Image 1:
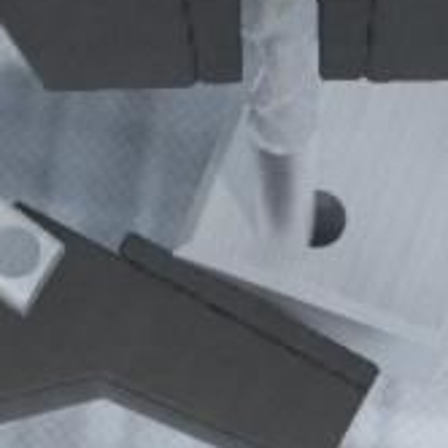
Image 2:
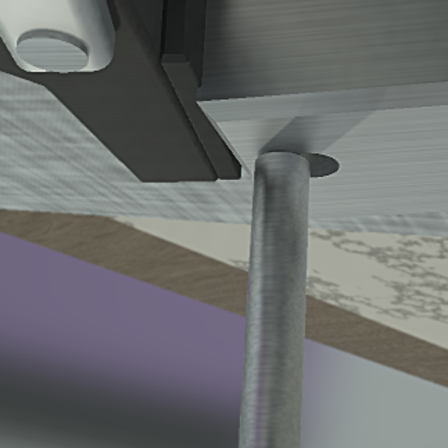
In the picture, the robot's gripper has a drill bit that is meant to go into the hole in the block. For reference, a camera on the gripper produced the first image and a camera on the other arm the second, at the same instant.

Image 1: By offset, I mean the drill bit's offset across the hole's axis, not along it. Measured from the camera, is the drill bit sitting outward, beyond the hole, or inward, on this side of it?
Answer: Inward

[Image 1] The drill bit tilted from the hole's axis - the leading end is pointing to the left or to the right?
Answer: right

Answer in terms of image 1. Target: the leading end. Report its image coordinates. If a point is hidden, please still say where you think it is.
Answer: (285, 230)

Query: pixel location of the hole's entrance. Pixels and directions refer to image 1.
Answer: (316, 218)

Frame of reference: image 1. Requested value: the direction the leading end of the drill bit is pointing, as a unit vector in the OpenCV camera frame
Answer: [0.00, 0.25, 0.97]

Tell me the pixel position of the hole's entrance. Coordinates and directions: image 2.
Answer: (310, 165)

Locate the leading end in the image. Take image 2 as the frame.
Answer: (282, 159)

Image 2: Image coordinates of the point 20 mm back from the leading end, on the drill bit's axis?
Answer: (272, 381)

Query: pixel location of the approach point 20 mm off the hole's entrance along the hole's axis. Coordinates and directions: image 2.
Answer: (306, 383)

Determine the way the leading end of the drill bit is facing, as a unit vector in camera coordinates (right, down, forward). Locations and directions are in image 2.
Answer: [0.00, -0.94, 0.34]

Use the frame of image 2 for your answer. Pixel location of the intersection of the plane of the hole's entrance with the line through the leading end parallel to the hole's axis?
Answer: (282, 157)

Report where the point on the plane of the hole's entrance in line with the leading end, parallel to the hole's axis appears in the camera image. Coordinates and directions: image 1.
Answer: (285, 231)
